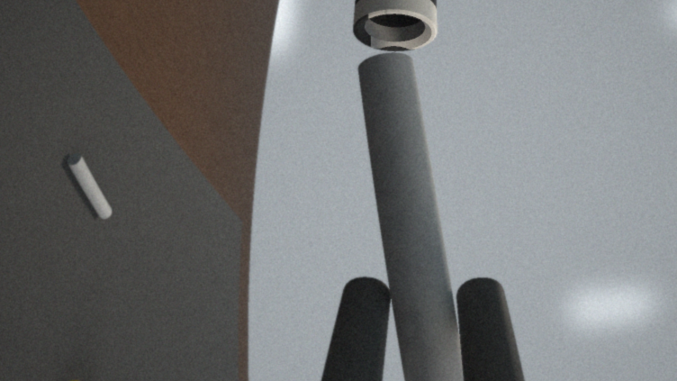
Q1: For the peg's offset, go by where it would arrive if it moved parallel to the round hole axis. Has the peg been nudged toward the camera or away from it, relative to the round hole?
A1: Away from it

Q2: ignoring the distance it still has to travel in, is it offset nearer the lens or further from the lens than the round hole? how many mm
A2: further from the lens, 2.6 mm

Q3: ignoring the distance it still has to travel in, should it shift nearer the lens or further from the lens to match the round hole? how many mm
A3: nearer the lens, 2.6 mm

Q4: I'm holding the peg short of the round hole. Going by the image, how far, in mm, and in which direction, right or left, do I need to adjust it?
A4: 2.0 mm, right

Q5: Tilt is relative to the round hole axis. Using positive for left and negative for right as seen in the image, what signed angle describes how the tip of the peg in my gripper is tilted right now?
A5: 9°

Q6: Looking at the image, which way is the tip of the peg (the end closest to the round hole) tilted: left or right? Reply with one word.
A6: left
